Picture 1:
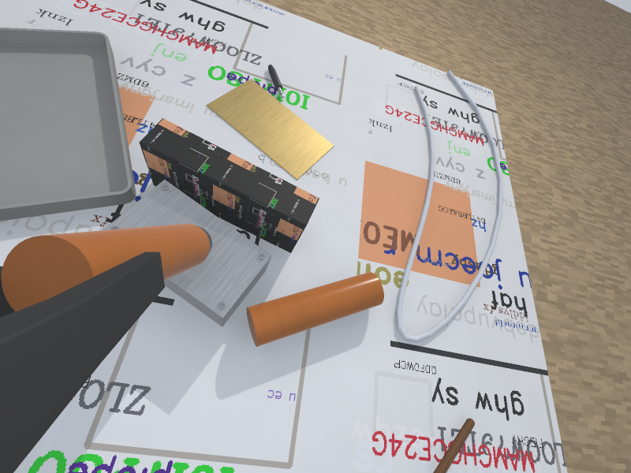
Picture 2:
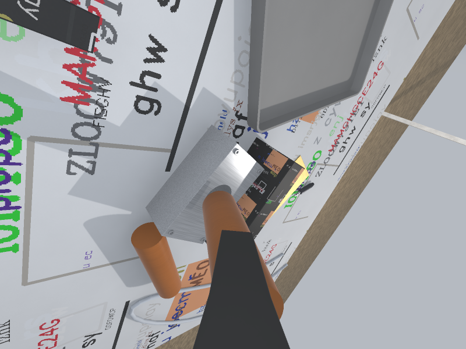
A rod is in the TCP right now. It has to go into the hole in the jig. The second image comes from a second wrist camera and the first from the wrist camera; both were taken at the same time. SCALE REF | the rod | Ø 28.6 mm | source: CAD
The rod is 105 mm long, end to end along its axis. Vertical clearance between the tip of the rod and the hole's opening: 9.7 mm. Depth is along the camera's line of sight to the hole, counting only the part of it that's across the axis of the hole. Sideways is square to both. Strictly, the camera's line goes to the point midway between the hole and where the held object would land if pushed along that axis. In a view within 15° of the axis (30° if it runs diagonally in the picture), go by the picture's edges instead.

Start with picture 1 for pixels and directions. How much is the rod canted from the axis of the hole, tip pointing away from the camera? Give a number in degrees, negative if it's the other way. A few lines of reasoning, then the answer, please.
Tip at (187, 245)
50 mm back along its center line: (145, 256)
If it were straight, that would be at (179, 207)
The difference has a component of 34.7 px closer to the camera
At about 1.82 px/mm, that's 34.7 / 1.82 = 19.1 mm
Its tail end leans asin(19.1 / 50) = 22° that way, so its tip points farther from the camera
Answer: +22
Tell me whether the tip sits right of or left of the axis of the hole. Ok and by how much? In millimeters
left, 1.4 mm
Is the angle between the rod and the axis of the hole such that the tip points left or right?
right
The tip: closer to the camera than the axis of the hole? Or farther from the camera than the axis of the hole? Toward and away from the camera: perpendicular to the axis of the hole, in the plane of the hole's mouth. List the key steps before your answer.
Picture 1: tip at (187, 245), hole at (189, 243)
Picture 2: tip at (219, 206), hole at (218, 198)
Let g be the gap along the axis, d the offset away from picture 1's camera, and s the offset to the right in picture 1
s ≈ -1.4 mm
In picture 1 it looks -0.9 mm out along the axis: 0.39 g + 0.92 d + 0.01 s = -0.9
In picture 2 it looks 5.7 mm out along the axis: 0.8 g + 0.26 d + 0.54 s = 5.7
Solving: g = 9.7 mm, d = -5.1 mm
Answer: closer
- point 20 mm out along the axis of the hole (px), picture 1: (187, 231)
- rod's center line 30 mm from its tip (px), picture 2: (224, 224)
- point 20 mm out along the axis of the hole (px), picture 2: (231, 212)
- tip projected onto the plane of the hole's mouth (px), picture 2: (213, 199)
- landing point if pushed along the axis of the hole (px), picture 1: (189, 251)
